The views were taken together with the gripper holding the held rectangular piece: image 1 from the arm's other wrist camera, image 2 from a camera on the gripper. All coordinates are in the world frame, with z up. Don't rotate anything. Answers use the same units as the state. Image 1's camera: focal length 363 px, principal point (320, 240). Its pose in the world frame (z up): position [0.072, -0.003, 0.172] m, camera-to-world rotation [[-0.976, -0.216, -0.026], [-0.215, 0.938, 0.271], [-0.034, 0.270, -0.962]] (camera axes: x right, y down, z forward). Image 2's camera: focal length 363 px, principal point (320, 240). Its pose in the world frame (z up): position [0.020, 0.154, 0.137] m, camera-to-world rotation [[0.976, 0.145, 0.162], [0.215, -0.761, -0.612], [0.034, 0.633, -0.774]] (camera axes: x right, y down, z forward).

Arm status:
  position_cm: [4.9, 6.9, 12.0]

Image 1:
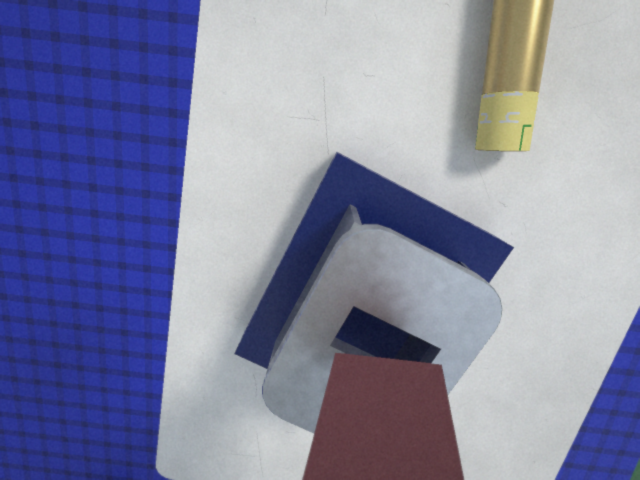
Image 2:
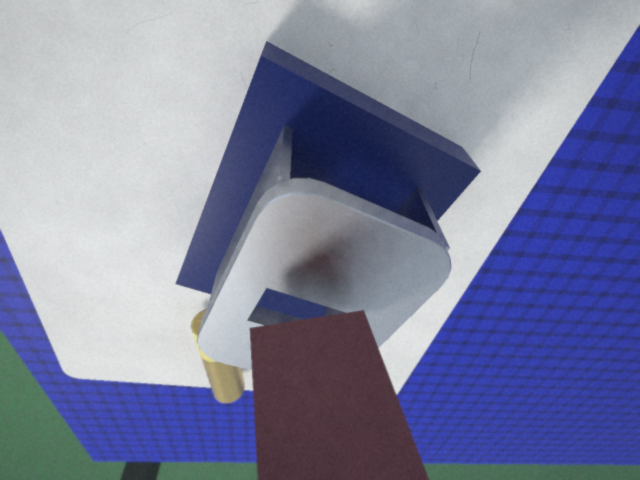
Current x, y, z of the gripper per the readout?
[4.9, 6.9, 12.0]
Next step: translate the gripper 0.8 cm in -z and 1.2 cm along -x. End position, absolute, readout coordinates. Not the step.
[3.7, 6.9, 11.2]
